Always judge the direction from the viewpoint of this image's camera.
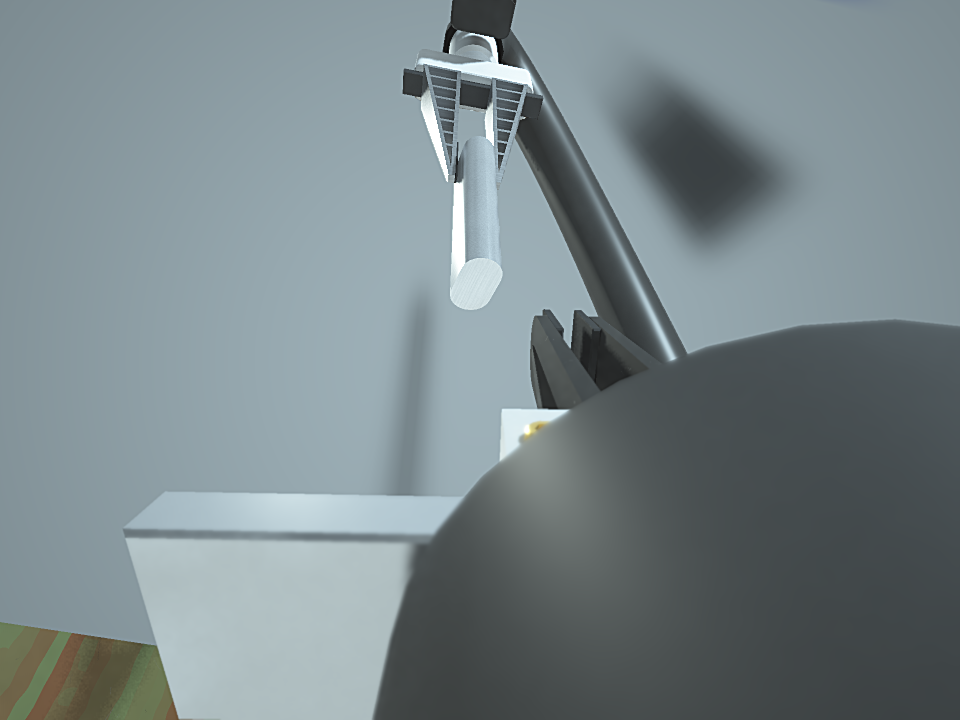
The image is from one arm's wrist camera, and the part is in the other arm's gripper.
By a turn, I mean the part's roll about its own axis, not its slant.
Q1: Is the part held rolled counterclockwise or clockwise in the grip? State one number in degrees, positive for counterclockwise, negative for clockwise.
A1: -11
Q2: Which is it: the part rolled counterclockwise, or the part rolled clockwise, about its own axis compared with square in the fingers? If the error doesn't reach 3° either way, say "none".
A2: Clockwise
